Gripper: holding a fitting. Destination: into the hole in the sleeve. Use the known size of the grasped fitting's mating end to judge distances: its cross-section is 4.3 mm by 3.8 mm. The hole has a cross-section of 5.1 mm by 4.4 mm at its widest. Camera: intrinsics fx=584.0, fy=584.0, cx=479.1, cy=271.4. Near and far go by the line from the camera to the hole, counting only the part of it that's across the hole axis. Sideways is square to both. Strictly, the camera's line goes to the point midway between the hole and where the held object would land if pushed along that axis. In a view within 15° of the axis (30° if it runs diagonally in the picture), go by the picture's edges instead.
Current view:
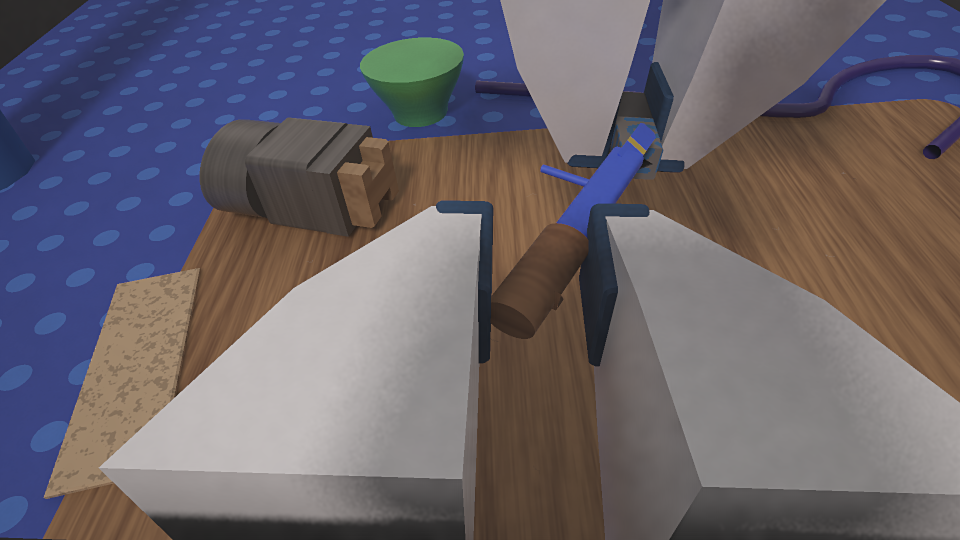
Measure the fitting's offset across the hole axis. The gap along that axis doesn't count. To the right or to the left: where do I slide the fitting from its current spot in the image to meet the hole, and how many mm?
To the left, 3.5 mm
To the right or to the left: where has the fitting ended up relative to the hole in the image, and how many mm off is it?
To the right, 3.5 mm
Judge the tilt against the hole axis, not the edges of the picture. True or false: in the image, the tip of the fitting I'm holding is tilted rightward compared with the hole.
True
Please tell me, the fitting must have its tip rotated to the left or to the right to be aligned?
To the left.
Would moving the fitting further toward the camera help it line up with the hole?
No
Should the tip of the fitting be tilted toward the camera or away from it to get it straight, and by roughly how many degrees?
Toward the camera, 12.8°
